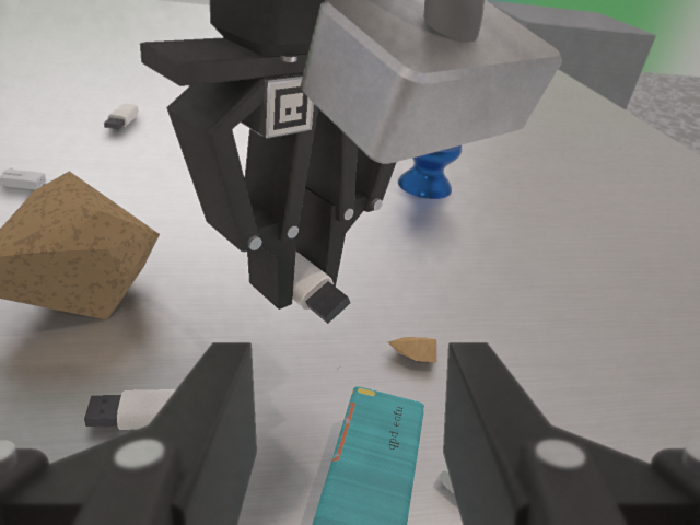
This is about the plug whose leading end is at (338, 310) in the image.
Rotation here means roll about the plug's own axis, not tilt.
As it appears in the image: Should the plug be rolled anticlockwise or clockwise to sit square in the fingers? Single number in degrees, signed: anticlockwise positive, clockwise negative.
-27
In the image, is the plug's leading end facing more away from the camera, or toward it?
Toward
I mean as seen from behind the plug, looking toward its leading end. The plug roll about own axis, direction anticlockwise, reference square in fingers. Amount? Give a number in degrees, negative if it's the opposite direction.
-27
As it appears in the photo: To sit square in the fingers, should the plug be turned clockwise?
Yes
